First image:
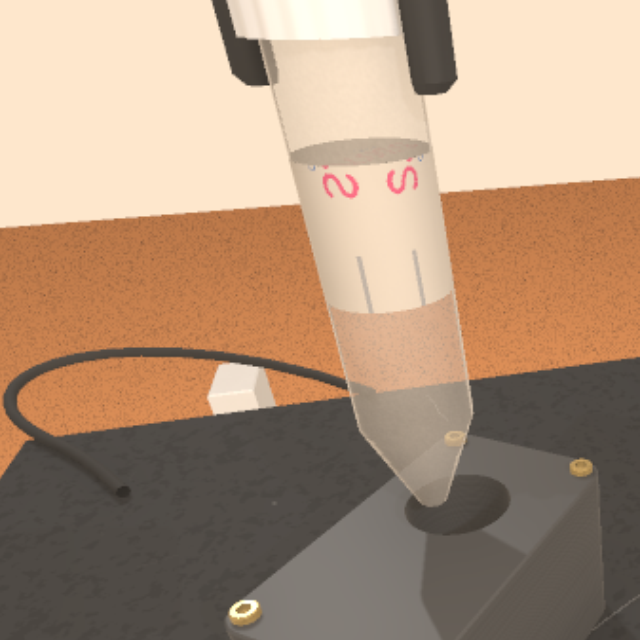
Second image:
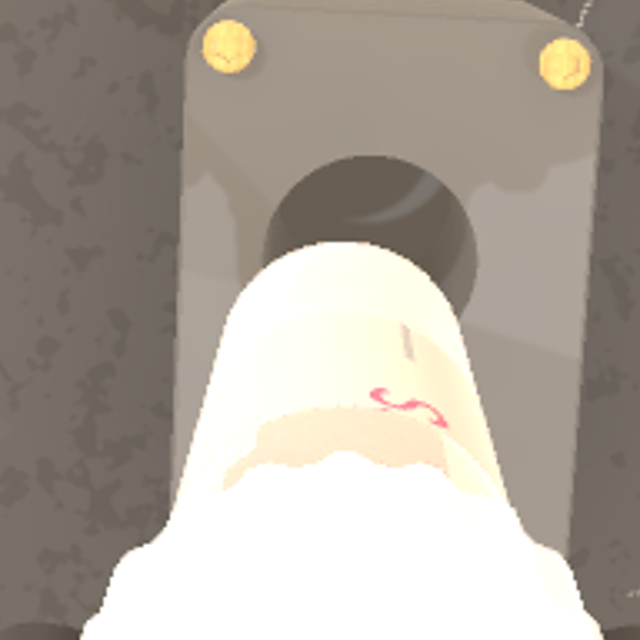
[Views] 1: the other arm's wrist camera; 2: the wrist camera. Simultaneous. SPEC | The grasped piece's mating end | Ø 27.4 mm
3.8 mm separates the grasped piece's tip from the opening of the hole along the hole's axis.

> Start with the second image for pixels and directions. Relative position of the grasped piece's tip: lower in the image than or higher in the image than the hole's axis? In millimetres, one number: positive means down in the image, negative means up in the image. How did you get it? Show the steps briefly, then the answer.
Leading end at [341, 306], hole at [370, 261]
Gap along the axis ≈ 3.8 mm
Pushed straight in, it lands at [341, 299]
Its miss has a component of 37.6 px down in the image
Scale that way ≈ 7.44 px/mm
Offset = 37.6 / 7.44 = 5.1 mm
=> +5.1
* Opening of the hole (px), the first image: [458, 503]
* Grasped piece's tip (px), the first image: [433, 499]
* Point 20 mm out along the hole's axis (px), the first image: [446, 439]
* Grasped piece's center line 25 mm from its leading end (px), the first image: [416, 415]
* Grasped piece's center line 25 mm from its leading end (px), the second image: [342, 360]
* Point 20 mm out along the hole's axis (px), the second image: [373, 297]
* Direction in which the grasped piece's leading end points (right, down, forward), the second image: [-0.04, -0.16, 0.99]
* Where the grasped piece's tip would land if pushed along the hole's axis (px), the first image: [436, 510]
